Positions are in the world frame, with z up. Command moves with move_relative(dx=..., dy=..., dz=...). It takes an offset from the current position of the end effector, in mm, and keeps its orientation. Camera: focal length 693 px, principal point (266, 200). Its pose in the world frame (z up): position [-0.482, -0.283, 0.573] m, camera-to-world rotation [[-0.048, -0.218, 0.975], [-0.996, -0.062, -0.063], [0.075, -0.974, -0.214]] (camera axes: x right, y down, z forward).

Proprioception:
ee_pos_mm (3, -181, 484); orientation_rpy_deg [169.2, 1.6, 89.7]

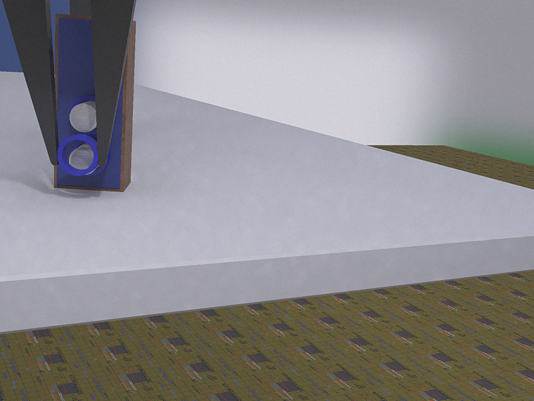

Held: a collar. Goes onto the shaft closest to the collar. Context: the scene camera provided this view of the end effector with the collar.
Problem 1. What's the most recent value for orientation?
[169.2, 1.6, 89.7]

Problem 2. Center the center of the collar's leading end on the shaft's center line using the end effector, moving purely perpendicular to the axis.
move_relative(dx=0, dy=0, dz=-6)
